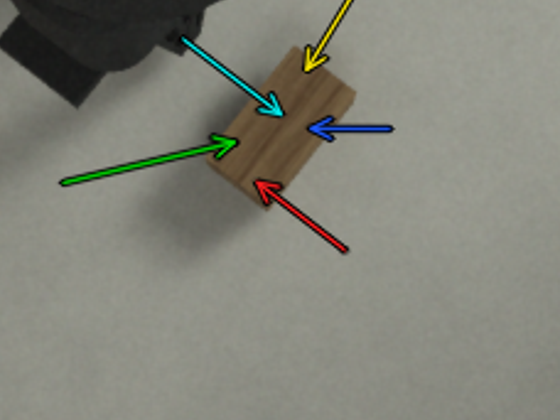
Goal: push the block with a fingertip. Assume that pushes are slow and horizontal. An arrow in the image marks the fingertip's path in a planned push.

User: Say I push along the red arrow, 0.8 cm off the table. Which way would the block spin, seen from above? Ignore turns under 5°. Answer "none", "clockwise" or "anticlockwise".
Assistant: clockwise
